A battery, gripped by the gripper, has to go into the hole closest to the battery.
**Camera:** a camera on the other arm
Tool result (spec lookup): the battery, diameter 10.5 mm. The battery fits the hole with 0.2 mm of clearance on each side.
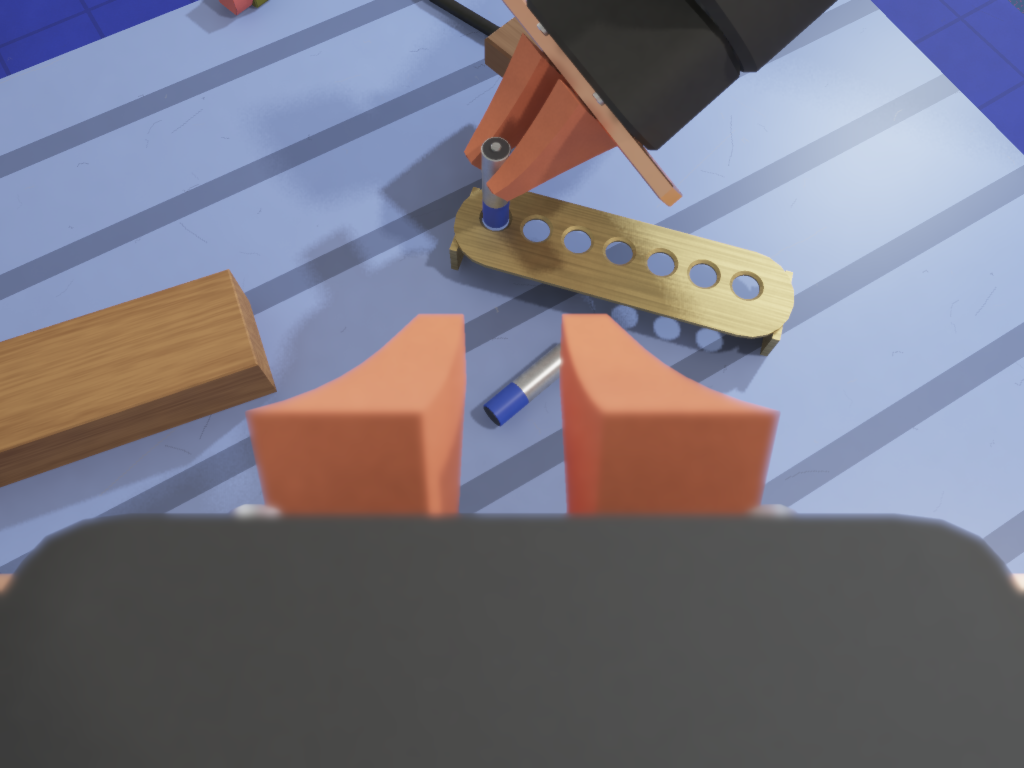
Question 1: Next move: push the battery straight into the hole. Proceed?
Yes. It's lined up and straight, so push it straight in.
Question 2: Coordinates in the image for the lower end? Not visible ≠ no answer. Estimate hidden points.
x=495, y=217
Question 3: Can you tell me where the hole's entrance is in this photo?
x=495, y=217
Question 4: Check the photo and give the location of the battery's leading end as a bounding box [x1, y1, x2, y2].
[483, 207, 508, 228]
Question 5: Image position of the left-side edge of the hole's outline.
x=482, y=217
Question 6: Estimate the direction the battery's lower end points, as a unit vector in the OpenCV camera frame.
[-0.02, 0.37, 0.93]
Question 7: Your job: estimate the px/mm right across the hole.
2.5
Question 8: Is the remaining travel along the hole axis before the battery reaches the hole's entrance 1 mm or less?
yes
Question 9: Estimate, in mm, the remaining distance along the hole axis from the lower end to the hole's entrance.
0.2 mm
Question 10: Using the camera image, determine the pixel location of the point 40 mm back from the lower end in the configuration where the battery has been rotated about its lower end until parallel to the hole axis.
x=496, y=155
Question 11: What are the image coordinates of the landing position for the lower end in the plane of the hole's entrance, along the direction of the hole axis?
x=495, y=217
